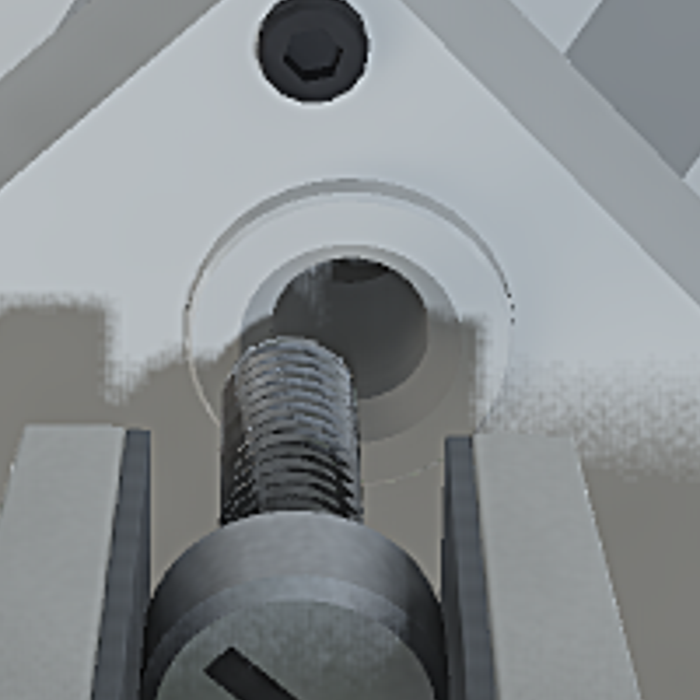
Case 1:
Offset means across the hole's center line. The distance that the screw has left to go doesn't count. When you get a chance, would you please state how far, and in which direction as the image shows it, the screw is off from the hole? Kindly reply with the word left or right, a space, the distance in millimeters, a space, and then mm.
left 3.6 mm
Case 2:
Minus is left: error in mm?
-3.6 mm
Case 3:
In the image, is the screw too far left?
Yes
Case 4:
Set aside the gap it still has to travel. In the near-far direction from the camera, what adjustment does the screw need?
Move it nearer the camera.
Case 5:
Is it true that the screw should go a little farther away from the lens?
No
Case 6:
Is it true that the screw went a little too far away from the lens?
Yes
